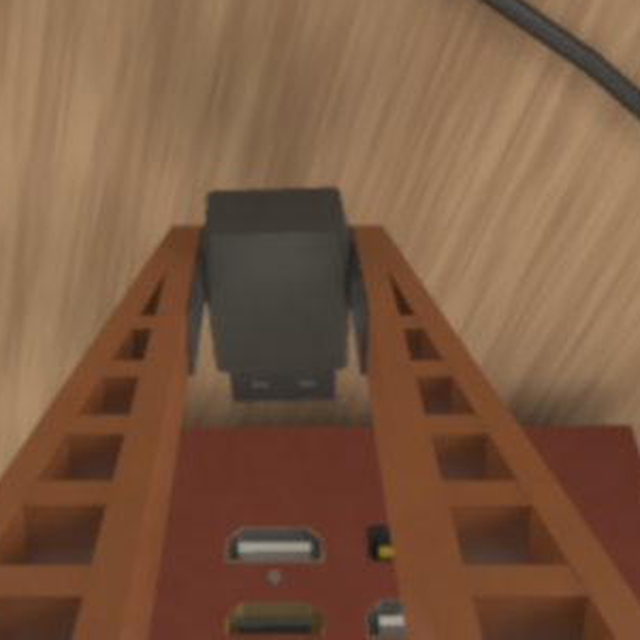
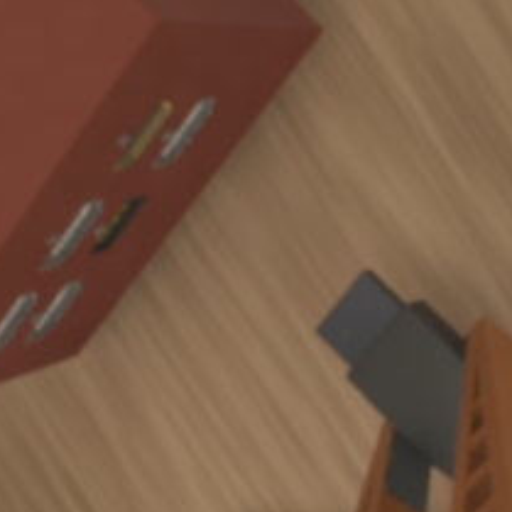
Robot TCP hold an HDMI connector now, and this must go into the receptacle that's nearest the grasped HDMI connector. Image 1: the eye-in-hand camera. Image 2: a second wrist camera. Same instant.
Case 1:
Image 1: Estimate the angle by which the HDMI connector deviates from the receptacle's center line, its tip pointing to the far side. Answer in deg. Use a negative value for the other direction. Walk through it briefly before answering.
Tip at (284, 387)
30 mm back along its center line: (275, 242)
If it were straight, that would be at (282, 231)
The difference has a component of 11.0 px to the near side
At about 6.05 px/mm, that's 11.0 / 6.05 = 1.8 mm
Its tail end leans asin(1.8 / 30) = 3° that way, so its tip points to the far side
Final answer: 3
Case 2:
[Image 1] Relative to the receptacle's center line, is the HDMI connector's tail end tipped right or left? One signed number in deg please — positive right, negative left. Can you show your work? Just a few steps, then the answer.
Tip at (284, 387)
30 mm back along its center line: (275, 242)
If it were straight, that would be at (282, 231)
The difference has a component of 7.8 px left
At about 8.48 px/mm, that's 7.8 / 8.48 = 0.9 mm
Its tail end leans asin(0.9 / 30) = 2° that way, so its tip points right
Final answer: -2
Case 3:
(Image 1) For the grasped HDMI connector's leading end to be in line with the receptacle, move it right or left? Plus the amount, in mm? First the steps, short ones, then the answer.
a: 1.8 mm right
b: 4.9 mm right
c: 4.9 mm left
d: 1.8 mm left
Tip at (284, 387), receptacle at (274, 544)
Gap along the axis ≈ 37.9 mm
Pushed straight in, it lands at (285, 534)
Its miss has a component of 11.4 px right
Scale that way ≈ 6.31 px/mm
Offset = 11.4 / 6.31 = 1.8 mm
Final answer: d
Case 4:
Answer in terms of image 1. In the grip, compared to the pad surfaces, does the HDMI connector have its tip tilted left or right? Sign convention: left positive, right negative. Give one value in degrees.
-2
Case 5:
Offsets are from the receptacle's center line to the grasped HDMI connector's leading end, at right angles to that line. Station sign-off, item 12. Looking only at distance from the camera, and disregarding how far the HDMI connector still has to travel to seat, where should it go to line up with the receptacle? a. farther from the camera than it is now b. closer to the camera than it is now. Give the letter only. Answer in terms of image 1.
b
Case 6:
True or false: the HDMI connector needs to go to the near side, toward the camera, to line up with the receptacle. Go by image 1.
True
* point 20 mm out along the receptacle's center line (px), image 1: (273, 472)
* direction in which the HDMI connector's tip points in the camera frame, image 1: [0.04, 0.73, 0.68]
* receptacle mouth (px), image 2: (185, 132)
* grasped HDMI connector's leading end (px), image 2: (344, 299)
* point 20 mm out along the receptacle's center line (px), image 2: (270, 216)
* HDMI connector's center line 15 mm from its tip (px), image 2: (408, 362)
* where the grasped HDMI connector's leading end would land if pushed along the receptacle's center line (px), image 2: (185, 140)
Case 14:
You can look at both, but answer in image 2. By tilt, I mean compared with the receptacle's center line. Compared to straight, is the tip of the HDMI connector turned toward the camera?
No
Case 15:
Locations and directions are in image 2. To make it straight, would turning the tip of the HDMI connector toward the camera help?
Yes
